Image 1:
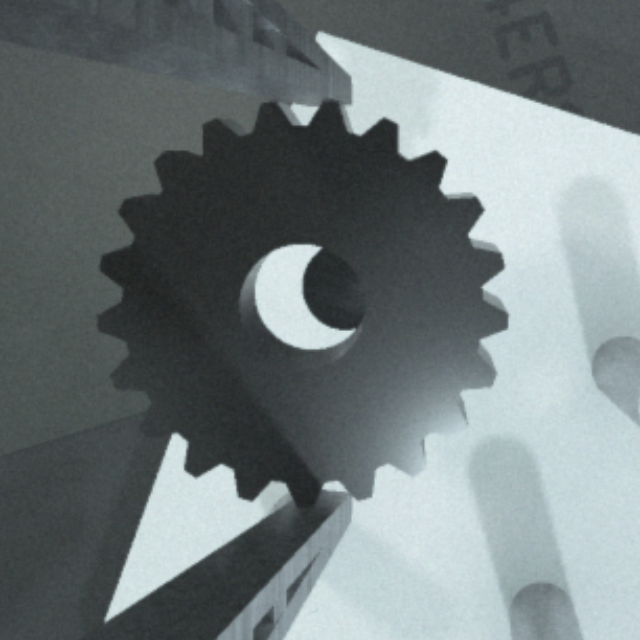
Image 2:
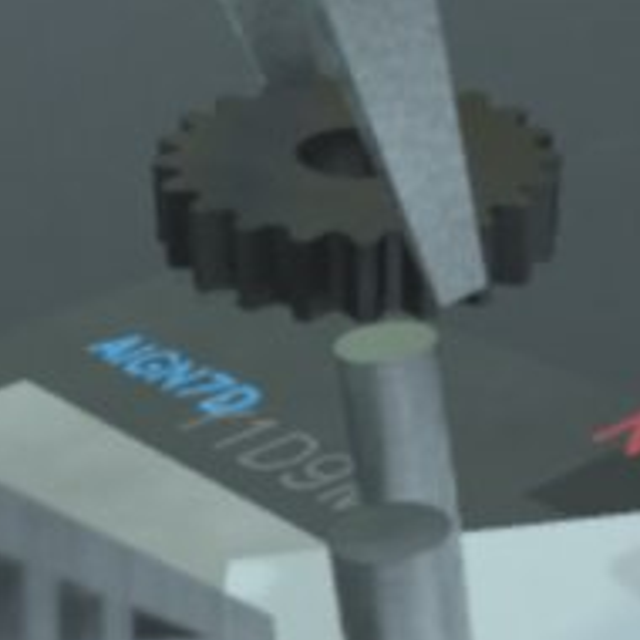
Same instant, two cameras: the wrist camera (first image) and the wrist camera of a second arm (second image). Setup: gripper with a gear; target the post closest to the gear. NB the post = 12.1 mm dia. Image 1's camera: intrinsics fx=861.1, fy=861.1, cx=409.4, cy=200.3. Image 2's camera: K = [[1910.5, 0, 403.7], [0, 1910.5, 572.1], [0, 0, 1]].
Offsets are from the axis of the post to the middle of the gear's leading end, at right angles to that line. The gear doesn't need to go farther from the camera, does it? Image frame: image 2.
Yes, it does.
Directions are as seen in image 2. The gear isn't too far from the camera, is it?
No, it isn't.
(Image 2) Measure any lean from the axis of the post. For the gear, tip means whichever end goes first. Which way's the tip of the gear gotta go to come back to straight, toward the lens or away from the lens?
Toward
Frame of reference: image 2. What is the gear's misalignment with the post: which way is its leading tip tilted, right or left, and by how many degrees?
Left, 6.9 degrees
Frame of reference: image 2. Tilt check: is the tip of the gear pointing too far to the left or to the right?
left
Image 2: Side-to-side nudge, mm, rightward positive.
1.4 mm
